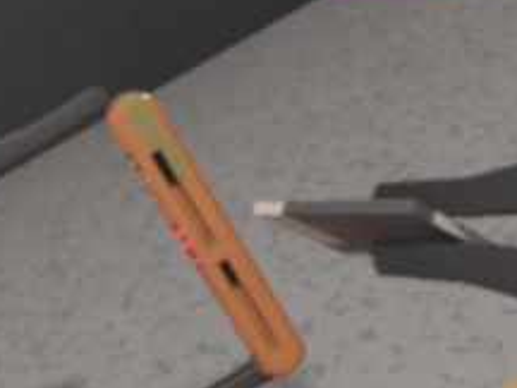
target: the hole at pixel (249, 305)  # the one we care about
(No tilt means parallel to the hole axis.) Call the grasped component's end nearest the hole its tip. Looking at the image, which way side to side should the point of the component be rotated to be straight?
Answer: Right
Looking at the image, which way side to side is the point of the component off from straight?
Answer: Left
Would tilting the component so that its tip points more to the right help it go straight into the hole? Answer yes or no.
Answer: yes
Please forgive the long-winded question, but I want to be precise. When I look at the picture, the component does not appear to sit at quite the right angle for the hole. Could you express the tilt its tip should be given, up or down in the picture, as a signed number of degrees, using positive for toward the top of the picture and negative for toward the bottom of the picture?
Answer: +9°
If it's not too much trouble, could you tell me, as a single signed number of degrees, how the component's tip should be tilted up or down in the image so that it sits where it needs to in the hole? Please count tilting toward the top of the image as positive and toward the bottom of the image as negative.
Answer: +9°
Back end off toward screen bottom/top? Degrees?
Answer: Toward screen top, 9°
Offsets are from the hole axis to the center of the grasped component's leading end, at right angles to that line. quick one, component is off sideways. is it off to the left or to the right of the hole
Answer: to the right
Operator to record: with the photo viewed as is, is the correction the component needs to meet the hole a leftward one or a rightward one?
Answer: Leftward
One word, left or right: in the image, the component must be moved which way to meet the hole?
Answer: left
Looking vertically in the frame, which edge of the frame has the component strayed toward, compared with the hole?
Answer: The top edge
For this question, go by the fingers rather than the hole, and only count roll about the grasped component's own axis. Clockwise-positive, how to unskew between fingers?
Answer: -17°
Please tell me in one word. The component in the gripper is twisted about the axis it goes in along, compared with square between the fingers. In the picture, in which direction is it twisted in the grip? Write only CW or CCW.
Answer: CW
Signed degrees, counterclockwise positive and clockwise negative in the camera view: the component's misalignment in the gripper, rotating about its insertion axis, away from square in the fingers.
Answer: -17°
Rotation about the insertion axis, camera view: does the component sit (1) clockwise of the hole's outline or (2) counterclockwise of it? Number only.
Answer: 2
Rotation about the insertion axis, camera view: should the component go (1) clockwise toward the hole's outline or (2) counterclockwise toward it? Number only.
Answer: 1
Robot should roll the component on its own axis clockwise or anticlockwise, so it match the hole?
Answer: clockwise
